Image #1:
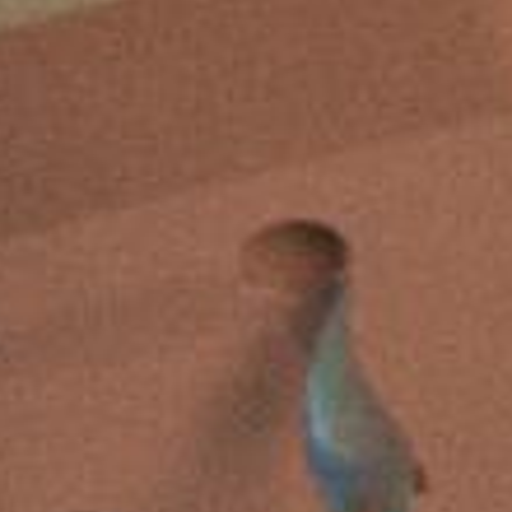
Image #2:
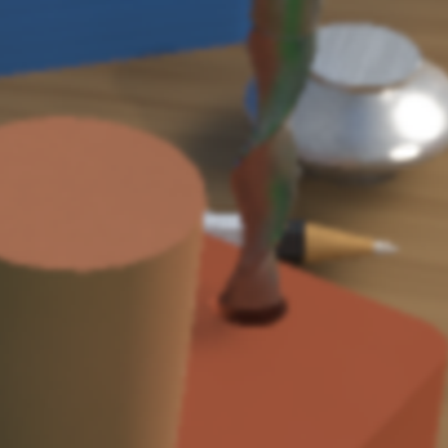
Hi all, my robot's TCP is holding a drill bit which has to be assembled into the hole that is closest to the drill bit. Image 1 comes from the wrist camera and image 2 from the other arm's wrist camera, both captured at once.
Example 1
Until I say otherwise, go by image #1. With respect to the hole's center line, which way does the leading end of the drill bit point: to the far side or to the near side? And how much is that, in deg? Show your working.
If it were straight, the drill bit would be seen about 47° from end-on
It's seen about 50° from end-on
Its tail end leans 50 - 47 = 3° to the far side, so its leading end points to the near side
Answer: 3° to the near side
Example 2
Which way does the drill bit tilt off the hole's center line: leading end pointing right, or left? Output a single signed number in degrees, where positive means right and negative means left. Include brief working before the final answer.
Leading end at (322, 308)
10 mm back along its center line: (345, 400)
If it were straight, that would be at (334, 397)
The difference has a component of 10.6 px right
At about 12.25 px/mm, that's 10.6 / 12.25 = 0.9 mm
Its tail end leans asin(0.9 / 10) = 5° that way, so its leading end points left
Answer: -5
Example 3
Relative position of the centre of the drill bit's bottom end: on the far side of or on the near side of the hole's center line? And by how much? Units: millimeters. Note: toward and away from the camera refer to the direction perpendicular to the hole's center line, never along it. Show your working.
Image #1: leading end at (322, 308), hole at (294, 261)
Image #2: leading end at (248, 299), hole at (249, 304)
Let g be the gap along the axis, d the offset away from image #1's camera, and s the offset to the right in image #1
s ≈ 1.9 mm
In image #1 it looks 4.3 mm out along the axis: 0.71 g + 0.71 d - 0.01 s = 4.3
In image #2 it looks 0.7 mm out along the axis: 0.81 g - 0.47 d - 0.35 s = 0.7
Solving: g = 3.3 mm, d = 2.8 mm
Answer: 2.8 mm to the far side
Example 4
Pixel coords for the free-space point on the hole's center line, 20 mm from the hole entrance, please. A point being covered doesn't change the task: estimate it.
(317, 442)
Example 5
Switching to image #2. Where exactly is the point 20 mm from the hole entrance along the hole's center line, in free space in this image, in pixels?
(260, 176)
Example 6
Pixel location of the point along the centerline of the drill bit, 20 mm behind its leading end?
(264, 179)
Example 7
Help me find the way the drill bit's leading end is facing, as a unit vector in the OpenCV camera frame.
[-0.01, 0.76, 0.65]
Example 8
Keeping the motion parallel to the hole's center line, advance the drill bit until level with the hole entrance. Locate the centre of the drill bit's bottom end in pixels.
(247, 319)
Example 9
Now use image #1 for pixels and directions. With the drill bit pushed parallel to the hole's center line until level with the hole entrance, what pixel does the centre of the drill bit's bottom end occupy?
(318, 281)
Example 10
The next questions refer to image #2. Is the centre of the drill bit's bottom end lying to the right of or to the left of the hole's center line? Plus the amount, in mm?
0.2 mm left
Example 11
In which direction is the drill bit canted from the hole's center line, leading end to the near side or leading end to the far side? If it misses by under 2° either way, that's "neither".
Far side
